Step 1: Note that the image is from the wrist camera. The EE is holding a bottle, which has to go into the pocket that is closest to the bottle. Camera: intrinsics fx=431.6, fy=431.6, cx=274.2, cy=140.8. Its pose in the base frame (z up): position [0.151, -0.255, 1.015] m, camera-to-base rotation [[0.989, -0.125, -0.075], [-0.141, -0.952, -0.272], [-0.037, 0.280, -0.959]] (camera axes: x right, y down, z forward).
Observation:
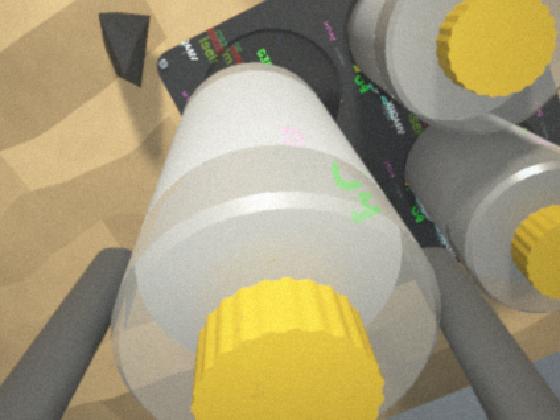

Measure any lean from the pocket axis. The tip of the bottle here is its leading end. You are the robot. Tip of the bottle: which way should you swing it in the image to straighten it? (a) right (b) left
a

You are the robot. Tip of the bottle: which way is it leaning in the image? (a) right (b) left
b

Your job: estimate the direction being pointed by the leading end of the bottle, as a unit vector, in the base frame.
[-0.11, 0.10, -0.99]

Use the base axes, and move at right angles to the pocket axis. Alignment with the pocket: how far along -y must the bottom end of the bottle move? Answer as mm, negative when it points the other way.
-5.8

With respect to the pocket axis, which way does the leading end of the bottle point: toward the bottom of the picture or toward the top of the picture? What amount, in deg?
5 degrees up

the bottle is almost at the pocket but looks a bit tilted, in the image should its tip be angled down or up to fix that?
its tip should be angled down.

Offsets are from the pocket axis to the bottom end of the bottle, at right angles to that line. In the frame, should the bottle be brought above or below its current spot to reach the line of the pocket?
Above

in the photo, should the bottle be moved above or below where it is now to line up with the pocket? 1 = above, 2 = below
1

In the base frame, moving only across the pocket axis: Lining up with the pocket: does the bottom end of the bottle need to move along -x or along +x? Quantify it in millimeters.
7.2 mm +x
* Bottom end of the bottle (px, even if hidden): (254, 134)
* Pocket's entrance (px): (272, 101)
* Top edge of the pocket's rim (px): (272, 32)
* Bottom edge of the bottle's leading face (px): (255, 194)
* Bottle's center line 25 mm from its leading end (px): (257, 155)
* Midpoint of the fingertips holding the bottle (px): (274, 262)
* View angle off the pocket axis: 11 degrees
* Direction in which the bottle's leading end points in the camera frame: [-0.09, -0.36, 0.93]
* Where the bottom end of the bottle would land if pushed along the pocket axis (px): (260, 114)
